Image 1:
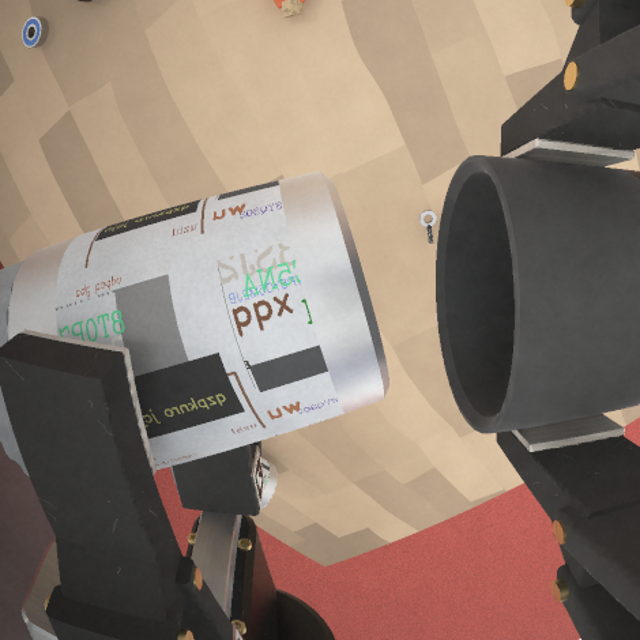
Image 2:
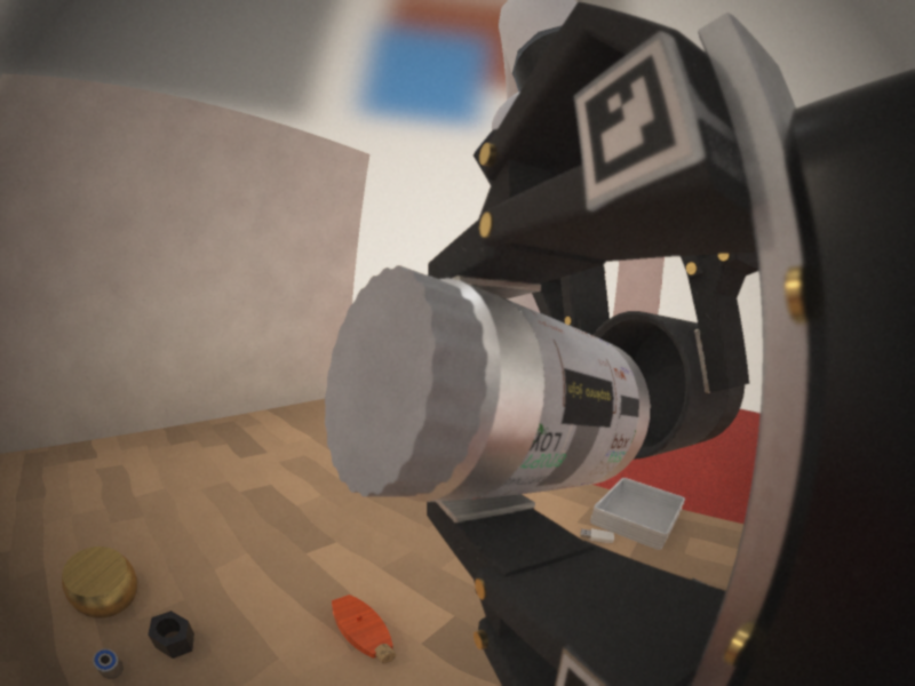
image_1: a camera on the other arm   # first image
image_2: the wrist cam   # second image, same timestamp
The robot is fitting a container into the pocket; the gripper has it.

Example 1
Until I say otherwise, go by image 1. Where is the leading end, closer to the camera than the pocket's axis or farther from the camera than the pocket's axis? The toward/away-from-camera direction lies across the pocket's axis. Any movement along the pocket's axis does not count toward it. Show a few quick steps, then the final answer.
Image 1: leading end at (352, 285), pocket at (464, 295)
Image 2: leading end at (585, 412), pocket at (627, 385)
Let g be the gap along the axis, d the offset away from image 1's camera, and s the offset downward in image 1
s ≈ -2.6 mm
In image 1 it looks 25.9 mm out along the axis: 0.96 g + 0.27 d = 25.9
In image 2 it looks 9.7 mm across the axis (down is positive): 0.97 d - 0.24 s = 9.7
Solving: g = 24.3 mm, d = 9.4 mm
So: Farther
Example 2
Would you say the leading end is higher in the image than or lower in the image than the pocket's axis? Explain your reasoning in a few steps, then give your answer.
Leading end at (352, 285), pocket at (464, 295)
Gap along the axis ≈ 24.3 mm
Pushed straight in, it lands at (453, 283)
Its miss has a component of 11.4 px up in the image
Scale that way ≈ 4.34 px/mm
Offset = 11.4 / 4.34 = 2.6 mm
So: Higher
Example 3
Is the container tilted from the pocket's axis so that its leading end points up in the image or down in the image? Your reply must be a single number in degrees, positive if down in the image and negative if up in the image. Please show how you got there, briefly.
Leading end at (352, 285)
50 mm back along its center line: (152, 342)
If it were straight, that would be at (149, 282)
The difference has a component of 59.1 px down in the image
At about 4.53 px/mm, that's 59.1 / 4.53 = 13.0 mm
Its rear end leans asin(13.0 / 50) = 15° that way, so its leading end points up in the image
So: -15
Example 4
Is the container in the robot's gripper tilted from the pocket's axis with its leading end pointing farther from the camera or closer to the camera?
Farther
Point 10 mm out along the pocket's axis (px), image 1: (420, 296)
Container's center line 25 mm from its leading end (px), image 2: (545, 406)
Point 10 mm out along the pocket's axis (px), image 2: (611, 385)
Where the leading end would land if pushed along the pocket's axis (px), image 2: (627, 408)
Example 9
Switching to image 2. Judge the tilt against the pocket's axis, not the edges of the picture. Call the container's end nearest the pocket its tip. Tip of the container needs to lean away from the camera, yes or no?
No
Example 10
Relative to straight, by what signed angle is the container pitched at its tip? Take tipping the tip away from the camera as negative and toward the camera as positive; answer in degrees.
-14°
